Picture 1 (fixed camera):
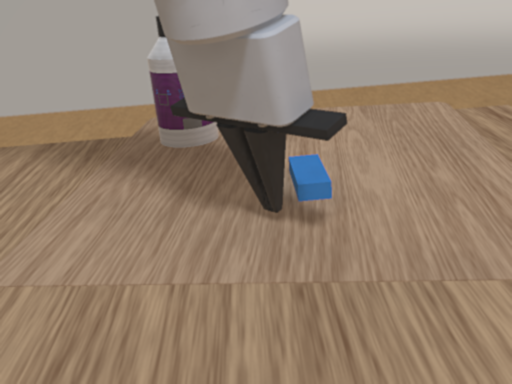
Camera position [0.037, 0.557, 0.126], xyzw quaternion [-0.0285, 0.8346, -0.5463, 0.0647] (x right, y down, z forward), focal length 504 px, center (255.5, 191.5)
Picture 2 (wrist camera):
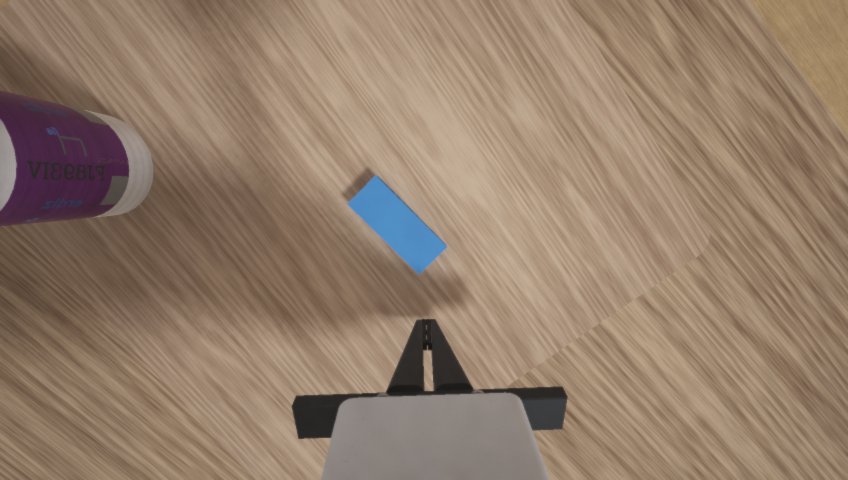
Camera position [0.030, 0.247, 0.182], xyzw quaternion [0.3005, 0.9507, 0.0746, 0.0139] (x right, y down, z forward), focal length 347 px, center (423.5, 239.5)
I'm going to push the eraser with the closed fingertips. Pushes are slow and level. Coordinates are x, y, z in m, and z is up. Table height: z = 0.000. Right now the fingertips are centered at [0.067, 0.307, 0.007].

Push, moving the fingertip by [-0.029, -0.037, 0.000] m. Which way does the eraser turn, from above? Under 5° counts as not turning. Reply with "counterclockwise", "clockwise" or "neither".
counterclockwise
